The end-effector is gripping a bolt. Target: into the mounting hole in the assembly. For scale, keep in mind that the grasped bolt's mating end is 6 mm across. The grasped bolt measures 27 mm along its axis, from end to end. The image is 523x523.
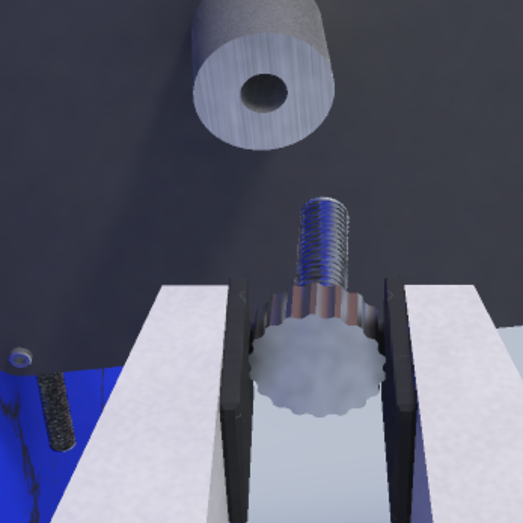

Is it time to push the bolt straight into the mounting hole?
No. Tilt the bolt's back end 7° to the right and 5° further from the camera, pivoting on its tip. Move the bolt 5.5 mm to the left and 5.1 mm nearer to the camera. Then slide it straight in.

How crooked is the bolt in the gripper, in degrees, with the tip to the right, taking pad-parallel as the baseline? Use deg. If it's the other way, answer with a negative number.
3
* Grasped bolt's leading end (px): (324, 215)
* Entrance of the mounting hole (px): (263, 93)
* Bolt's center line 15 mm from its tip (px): (320, 294)
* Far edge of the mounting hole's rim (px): (266, 112)
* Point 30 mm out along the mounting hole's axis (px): (280, 242)
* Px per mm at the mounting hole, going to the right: 7.5
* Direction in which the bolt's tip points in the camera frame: [0.12, -0.55, 0.83]
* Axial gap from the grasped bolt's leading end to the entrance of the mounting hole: 20.5 mm
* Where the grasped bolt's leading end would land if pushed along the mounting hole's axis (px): (308, 118)
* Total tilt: 9°
